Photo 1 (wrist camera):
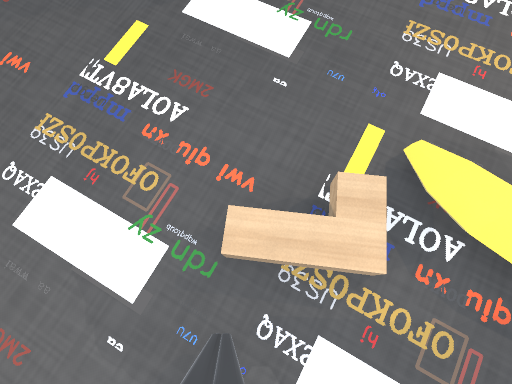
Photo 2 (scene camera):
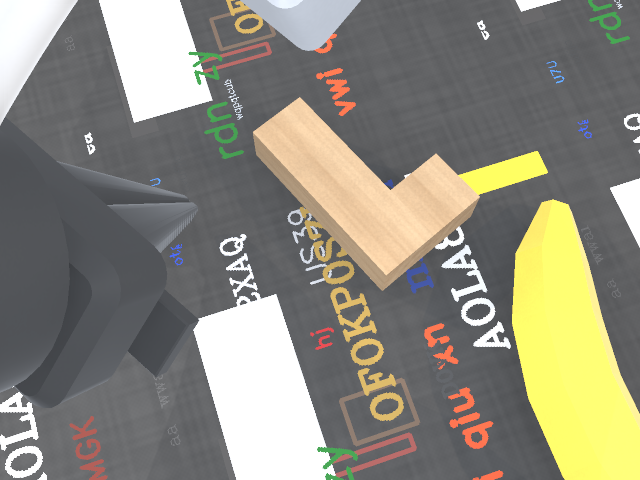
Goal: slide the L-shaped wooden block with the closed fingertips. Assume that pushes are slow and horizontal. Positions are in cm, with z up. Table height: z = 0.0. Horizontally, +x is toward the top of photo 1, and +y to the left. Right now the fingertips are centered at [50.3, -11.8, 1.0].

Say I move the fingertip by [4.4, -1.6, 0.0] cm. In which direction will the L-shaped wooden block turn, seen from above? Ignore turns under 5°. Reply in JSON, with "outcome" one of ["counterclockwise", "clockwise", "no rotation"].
{"outcome": "clockwise"}
